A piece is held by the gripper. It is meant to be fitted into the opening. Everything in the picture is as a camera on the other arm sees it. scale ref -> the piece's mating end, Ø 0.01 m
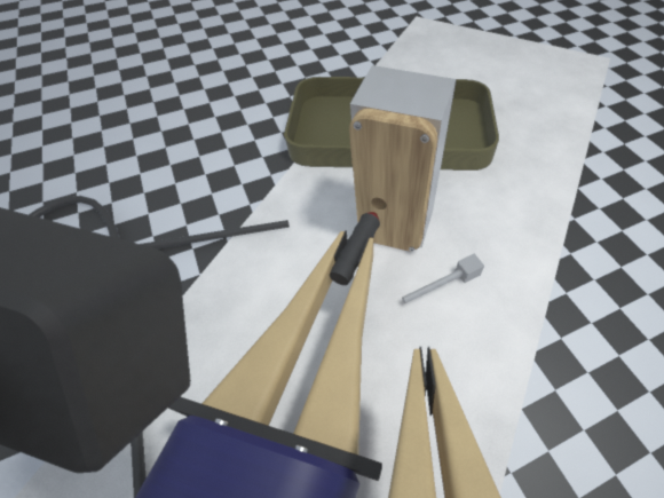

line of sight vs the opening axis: 49 degrees
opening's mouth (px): [378, 203]
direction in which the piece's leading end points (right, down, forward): [0.37, -0.80, 0.47]
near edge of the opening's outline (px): [381, 198]
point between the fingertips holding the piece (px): [358, 241]
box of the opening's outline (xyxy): [371, 197, 386, 209]
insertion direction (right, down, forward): [0.28, -0.83, 0.48]
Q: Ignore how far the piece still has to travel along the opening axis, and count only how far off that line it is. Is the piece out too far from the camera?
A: Yes
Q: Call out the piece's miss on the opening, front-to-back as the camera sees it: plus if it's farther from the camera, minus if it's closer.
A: +2.3 mm
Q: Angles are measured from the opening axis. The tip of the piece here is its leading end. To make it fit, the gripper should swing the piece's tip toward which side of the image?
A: Left
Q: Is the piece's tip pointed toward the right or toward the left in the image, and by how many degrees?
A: Toward the right, 5°
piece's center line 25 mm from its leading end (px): [357, 244]
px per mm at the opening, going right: 1.6
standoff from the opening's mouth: 7.4 mm
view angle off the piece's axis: 52 degrees
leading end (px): [374, 214]
